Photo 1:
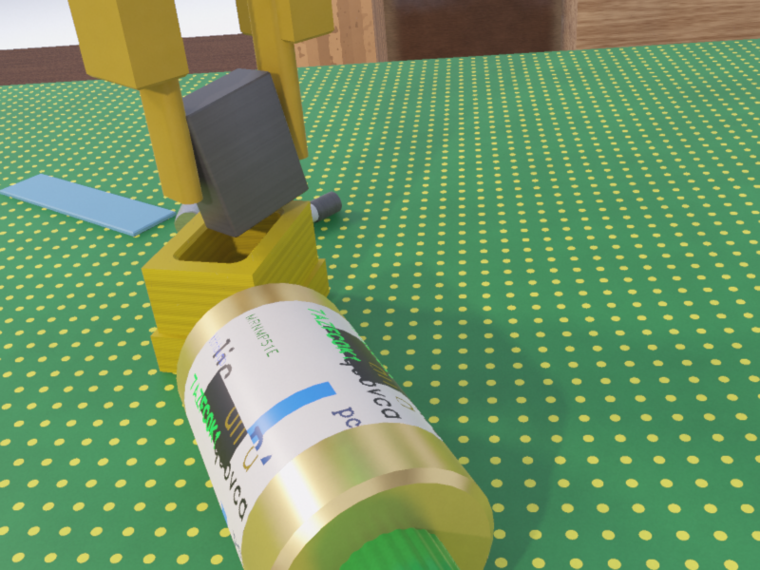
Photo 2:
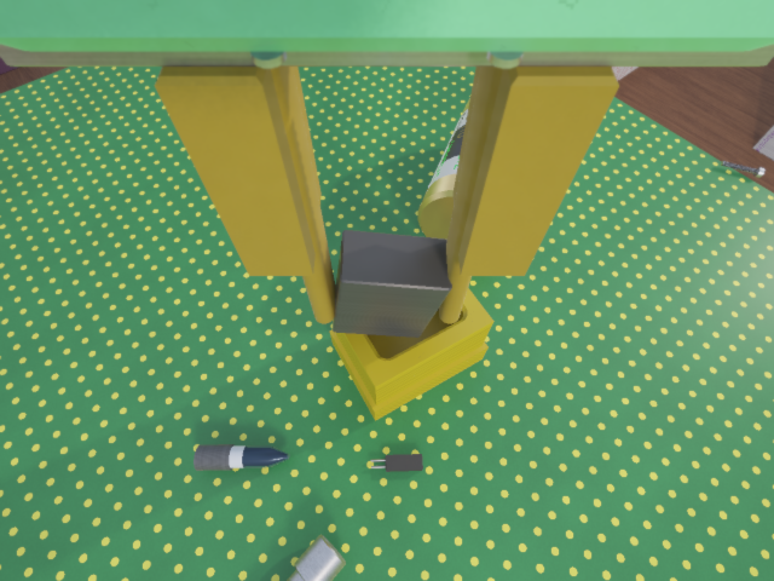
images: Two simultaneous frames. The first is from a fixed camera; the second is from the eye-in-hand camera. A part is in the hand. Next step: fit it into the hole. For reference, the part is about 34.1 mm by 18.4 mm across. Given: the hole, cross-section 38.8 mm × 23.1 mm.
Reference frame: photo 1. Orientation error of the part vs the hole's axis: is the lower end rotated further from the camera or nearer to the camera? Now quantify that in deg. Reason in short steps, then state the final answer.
If it were straight, the part would be seen about 66° from end-on
It's seen about 65° from end-on
Its rear end leans 66 - 65 = 1° nearer to the camera, so its lower end points further from the camera
Answer: 1° further
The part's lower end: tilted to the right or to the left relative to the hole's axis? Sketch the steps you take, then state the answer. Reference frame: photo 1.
Lower end at [258, 208]
30 mm back along its center line: [228, 129]
If it were straight, that would be at [243, 125]
The difference has a component of 15.7 px to the left
At about 3.08 px/mm, that's 15.7 / 3.08 = 5.1 mm
Its rear end leans asin(5.1 / 30) = 10° that way, so its lower end points to the right
Answer: Right
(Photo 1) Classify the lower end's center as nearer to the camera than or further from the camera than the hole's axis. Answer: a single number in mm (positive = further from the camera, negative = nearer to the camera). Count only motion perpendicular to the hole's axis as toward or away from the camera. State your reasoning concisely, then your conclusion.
Photo 1: lower end at [258, 208], hole at [231, 232]
Photo 2: lower end at [377, 313], hole at [411, 314]
Let g be the gap along the axis, d the offset away from photo 1's camera, and s the offset to the right in photo 1
s ≈ 10.6 mm
In photo 1 it looks 6.4 mm out along the axis: 0.91 g + 0.42 d - 0.01 s = 6.4
In photo 2 it looks -1.2 mm out along the axis: 0.45 g - 0.81 d + 0.38 s = -1.2
Solving: g = 3.3 mm, d = 8.3 mm
Answer: 8.3
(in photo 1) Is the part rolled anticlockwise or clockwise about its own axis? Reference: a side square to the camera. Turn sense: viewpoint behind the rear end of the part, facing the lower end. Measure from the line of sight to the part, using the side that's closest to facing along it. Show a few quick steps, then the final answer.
Across its lower end, its midline runs from [221, 232] to [293, 185]
Square to the camera, that would run from [213, 225] to [303, 192]
So it's rolled about 29° anticlockwise
Answer: Anticlockwise
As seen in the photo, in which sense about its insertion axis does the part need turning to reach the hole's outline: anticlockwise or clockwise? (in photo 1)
anticlockwise
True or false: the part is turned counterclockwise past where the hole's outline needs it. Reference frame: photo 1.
False
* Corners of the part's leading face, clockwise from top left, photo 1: [207, 227], [278, 182], [308, 189], [236, 237]
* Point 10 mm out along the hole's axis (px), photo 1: [225, 205]
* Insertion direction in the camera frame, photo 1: [0.08, 0.86, 0.50]
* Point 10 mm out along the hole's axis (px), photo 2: [412, 302]
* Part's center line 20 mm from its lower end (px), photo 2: [385, 291]
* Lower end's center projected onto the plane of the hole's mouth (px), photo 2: [377, 317]
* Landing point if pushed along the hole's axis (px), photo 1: [260, 217]
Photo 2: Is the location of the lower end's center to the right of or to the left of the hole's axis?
Left
